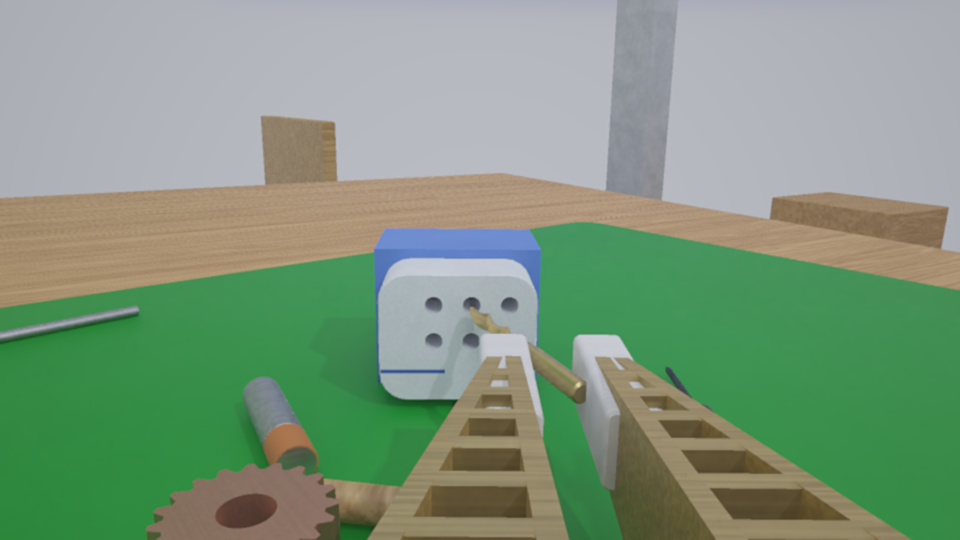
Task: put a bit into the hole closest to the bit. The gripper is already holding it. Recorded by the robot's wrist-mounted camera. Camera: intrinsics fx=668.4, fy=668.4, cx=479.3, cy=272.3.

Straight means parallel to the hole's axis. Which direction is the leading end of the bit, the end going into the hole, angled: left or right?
left
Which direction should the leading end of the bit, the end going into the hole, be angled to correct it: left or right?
right
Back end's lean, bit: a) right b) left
a
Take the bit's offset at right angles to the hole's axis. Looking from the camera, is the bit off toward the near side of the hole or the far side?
Far side
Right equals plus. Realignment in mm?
-1 mm
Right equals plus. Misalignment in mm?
1 mm
